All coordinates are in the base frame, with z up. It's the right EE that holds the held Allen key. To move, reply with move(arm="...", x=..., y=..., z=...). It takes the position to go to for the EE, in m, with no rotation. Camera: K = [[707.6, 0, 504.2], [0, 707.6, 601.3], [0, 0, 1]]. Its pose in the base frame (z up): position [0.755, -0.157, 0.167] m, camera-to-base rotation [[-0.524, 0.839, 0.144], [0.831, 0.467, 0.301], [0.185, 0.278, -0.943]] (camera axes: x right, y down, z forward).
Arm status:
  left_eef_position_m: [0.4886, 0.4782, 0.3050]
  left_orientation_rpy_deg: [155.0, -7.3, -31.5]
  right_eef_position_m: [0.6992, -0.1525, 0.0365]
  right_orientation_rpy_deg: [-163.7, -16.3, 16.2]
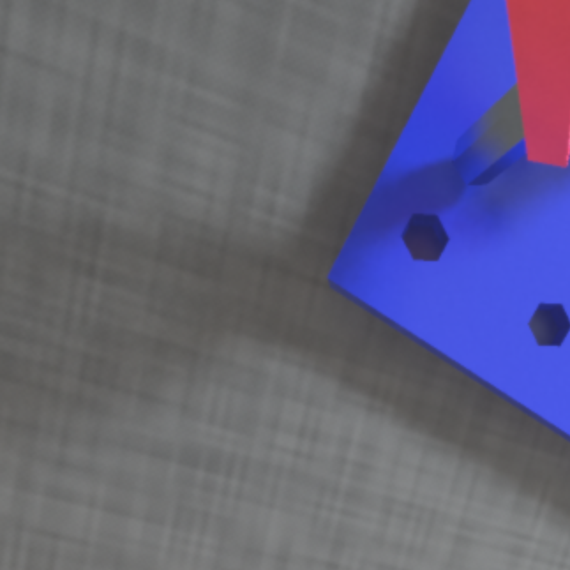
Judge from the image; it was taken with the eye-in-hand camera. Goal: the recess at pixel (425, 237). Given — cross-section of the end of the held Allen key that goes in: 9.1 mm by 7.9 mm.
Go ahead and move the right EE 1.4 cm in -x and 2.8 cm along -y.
move(arm="right", x=0.6852, y=-0.1805, z=0.0365)
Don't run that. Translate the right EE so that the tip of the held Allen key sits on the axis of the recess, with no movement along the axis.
move(arm="right", x=0.7142, y=-0.1533, z=0.0365)
